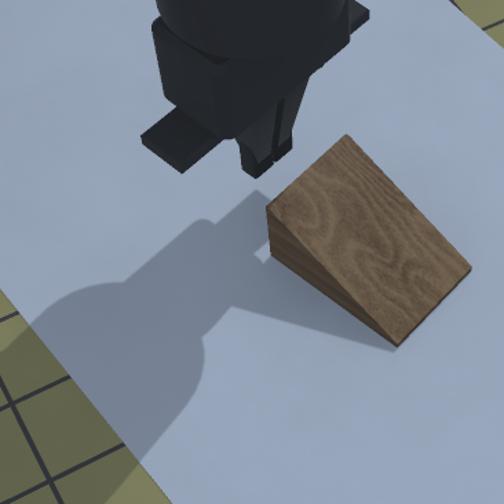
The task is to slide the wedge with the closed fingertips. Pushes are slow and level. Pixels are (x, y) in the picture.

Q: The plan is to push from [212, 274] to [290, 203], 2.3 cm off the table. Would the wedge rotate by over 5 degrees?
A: Yes
